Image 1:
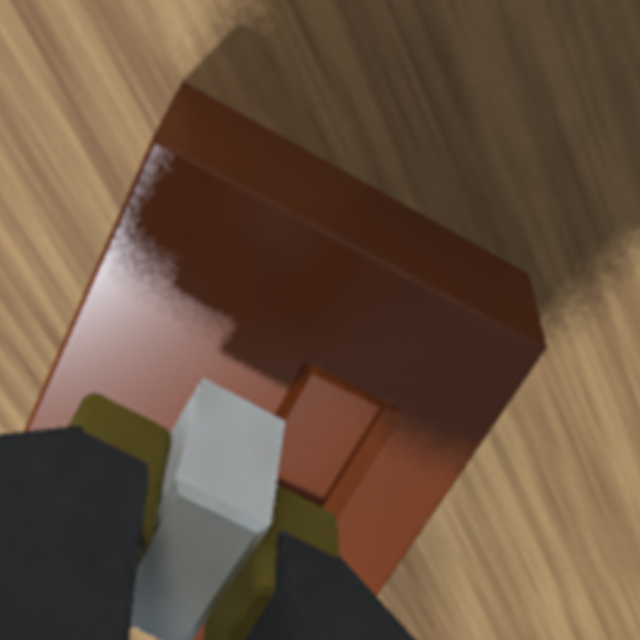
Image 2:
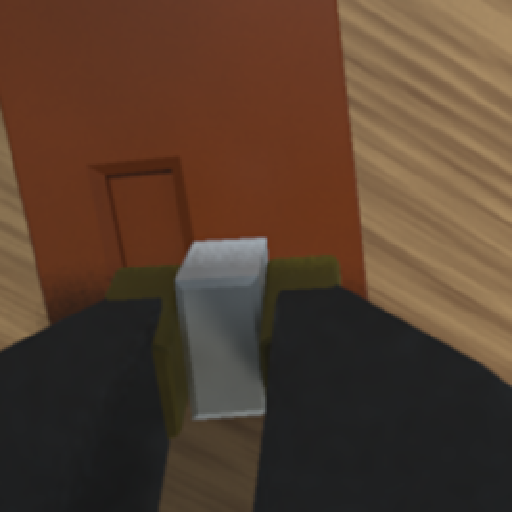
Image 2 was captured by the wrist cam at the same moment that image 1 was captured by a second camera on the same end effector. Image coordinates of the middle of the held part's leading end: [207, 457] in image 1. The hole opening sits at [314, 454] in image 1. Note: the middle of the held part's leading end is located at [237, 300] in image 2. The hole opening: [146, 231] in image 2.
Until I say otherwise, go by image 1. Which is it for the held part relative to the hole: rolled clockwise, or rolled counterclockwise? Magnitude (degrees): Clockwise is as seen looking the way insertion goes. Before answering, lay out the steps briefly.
Across its leading end, its midline runs from [174, 440] to [239, 474]
Matched to the hole, that would run from [173, 442] to [240, 472]
So it's rolled about 3° clockwise
So: clockwise, 3°
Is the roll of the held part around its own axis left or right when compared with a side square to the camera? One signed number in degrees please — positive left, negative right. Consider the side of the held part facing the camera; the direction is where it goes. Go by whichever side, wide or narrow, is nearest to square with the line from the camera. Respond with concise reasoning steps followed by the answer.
Across its leading end, its midline runs from [174, 440] to [239, 474]
Square to the camera, that would run from [170, 448] to [242, 466]
So it's rolled about 16° right
So: -16
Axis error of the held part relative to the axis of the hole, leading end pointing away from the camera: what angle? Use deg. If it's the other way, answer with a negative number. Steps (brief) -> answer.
If it were straight, the held part would be seen about 31° from end-on
It's seen about 31° from end-on
Its rear end leans 31 - 31 = 0°
So: 0
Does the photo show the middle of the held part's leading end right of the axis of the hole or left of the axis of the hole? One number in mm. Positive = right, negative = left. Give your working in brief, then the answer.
Leading end at [207, 457], hole at [314, 454]
Gap along the axis ≈ 22.6 mm
Pushed straight in, it lands at [229, 363]
Its miss has a component of 98.9 px left
Scale that way ≈ 8.08 px/mm
Offset = 98.9 / 8.08 = 12.2 mm
So: -12.2
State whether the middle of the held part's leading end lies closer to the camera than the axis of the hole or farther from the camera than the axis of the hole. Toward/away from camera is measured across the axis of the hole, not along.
closer
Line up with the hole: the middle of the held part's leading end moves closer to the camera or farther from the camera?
farther
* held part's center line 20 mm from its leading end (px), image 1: [181, 565]
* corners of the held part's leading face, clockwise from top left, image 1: [207, 384], [274, 419], [206, 525], [142, 494]
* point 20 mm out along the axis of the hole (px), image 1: [306, 542]
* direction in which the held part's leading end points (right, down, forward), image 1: [-0.02, -0.58, 0.81]
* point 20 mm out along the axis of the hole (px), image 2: [122, 262]
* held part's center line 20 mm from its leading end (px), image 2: [224, 347]
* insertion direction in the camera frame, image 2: [-0.09, -0.34, 0.94]
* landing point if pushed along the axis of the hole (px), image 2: [247, 260]
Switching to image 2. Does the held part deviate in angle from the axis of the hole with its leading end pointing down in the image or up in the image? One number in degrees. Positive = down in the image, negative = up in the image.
0
